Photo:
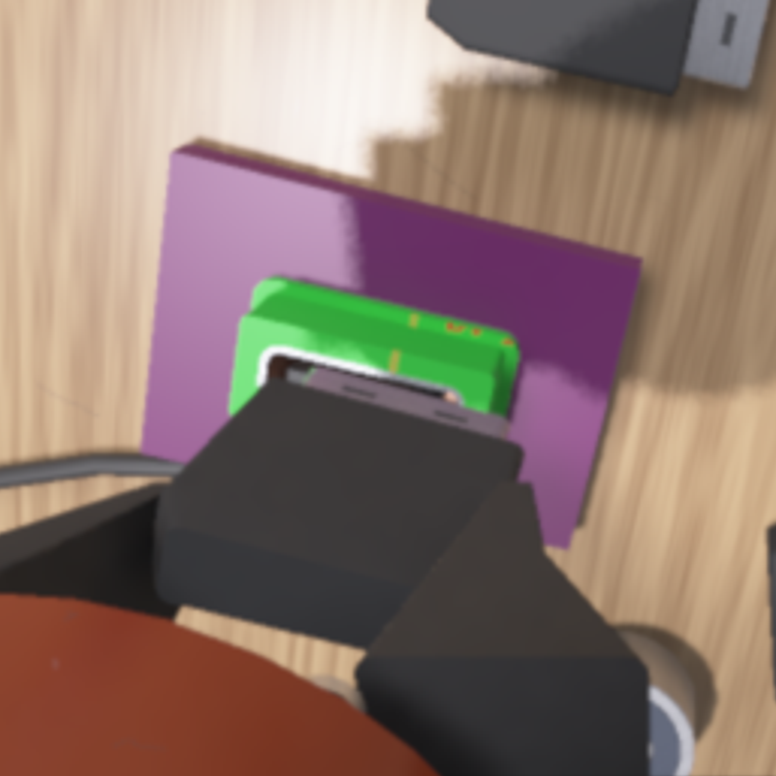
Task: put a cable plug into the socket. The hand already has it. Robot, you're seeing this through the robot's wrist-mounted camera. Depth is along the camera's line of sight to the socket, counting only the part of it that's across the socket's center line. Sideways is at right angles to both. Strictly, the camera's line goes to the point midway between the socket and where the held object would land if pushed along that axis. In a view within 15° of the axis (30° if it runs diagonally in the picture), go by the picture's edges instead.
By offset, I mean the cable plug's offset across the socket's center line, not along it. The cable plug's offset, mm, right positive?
6.9 mm
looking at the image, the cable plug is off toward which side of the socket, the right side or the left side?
the right side
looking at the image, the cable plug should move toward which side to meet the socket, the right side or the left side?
the left side
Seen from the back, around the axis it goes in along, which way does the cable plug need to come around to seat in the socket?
Counterclockwise
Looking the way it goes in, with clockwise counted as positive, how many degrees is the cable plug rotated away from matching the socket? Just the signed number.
+2
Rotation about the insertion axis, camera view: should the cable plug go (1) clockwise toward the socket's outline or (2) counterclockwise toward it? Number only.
2
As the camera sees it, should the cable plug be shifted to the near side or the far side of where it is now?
the far side
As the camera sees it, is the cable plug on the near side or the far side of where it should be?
the near side
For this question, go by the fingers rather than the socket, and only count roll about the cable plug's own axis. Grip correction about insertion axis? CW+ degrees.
-17°
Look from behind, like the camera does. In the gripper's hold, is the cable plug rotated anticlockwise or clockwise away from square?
It's rotated clockwise by 17 degrees.
